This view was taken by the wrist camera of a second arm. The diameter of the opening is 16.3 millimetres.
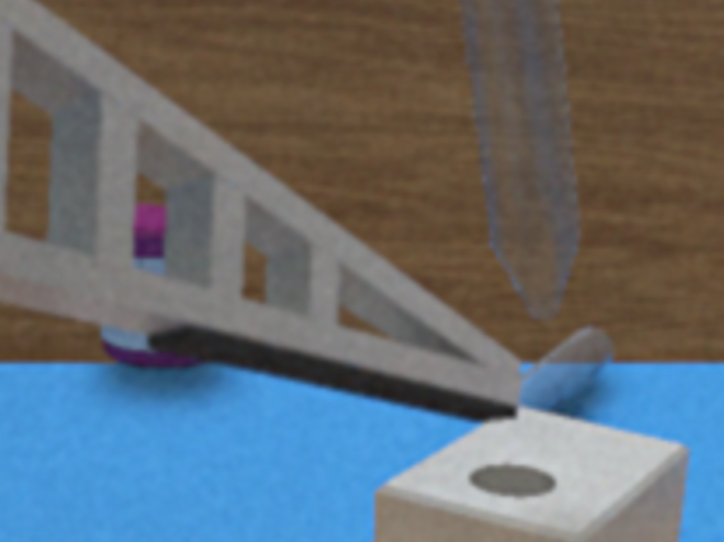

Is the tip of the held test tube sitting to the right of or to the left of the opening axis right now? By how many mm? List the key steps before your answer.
Tip at (544, 315), opening at (513, 480)
Gap along the axis ≈ 30.5 mm
Pushed straight in, it lands at (533, 476)
Its miss has a component of 19.9 px to the right
Scale that way ≈ 5.39 px/mm
Offset = 19.9 / 5.39 = 3.7 mm
Final answer: Right, 3.7 mm
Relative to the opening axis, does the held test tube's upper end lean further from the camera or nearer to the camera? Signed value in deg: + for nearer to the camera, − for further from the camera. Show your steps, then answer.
If it were straight, the held test tube would be seen about 75° from end-on
It's seen about 69° from end-on
Its upper end leans 75 - 69 = 6° nearer to the camera, so its tip points further from the camera
Final answer: 6
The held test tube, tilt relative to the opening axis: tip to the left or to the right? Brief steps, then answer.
Tip at (544, 315)
30 mm back along its center line: (524, 142)
If it were straight, that would be at (557, 139)
The difference has a component of 32.0 px to the left
At about 6.04 px/mm, that's 32.0 / 6.04 = 5.3 mm
Its upper end leans asin(5.3 / 30) = 10° that way, so its tip points to the right
Final answer: Right
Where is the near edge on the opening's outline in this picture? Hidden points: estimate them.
(511, 497)
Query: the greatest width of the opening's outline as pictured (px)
88 px
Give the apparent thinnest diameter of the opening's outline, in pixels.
33 px
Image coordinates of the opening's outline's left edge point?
(468, 476)
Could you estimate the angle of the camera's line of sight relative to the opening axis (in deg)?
68 degrees
